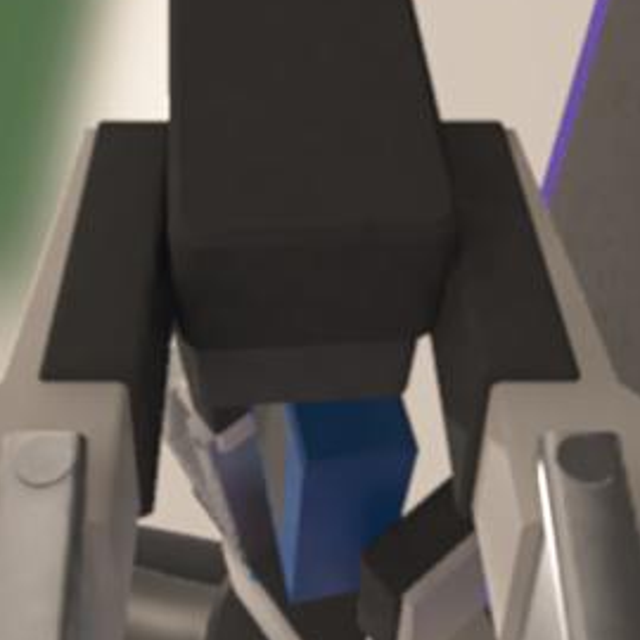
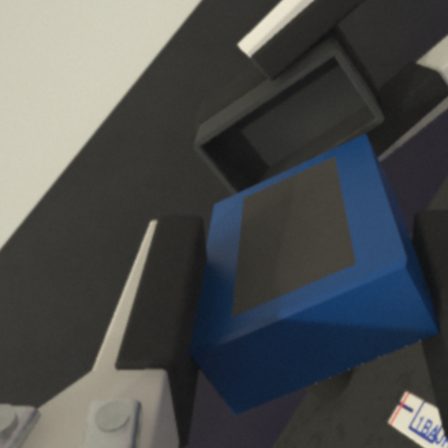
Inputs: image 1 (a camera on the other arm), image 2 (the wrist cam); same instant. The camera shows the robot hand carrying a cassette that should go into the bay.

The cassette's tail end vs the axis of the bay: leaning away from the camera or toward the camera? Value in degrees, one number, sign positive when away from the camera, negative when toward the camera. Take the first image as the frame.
0
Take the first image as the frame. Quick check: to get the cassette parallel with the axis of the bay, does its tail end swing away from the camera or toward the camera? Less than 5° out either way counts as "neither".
neither
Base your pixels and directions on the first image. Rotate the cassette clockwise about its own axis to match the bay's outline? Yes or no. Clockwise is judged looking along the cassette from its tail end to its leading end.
No
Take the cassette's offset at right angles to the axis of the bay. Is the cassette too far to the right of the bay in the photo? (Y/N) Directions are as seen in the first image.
Y
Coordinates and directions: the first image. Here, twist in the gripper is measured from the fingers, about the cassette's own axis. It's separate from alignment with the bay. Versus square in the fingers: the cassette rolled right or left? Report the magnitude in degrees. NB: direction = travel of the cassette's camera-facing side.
Left, 26°
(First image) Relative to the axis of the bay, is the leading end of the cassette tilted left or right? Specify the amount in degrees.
0°
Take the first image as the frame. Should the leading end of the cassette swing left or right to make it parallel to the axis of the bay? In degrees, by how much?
0°
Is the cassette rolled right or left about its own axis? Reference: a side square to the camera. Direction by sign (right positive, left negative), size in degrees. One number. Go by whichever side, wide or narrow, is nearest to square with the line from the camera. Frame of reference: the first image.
19
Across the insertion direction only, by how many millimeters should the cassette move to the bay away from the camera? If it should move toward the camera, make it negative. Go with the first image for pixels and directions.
-1.5 mm
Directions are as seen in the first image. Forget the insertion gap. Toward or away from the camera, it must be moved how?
Toward the camera
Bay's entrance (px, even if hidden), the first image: (288, 230)
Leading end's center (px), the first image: (326, 330)
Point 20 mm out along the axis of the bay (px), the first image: (284, 312)
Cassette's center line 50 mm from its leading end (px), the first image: (312, 474)
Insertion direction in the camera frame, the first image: [0.02, -0.69, -0.72]
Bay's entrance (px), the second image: (288, 133)
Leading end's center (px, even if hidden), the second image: (303, 195)
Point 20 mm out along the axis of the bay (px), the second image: (289, 163)
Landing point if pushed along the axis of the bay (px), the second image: (300, 151)
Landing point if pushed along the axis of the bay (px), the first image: (337, 224)
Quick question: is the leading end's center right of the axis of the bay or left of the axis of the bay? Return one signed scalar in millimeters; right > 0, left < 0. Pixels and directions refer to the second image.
3.0
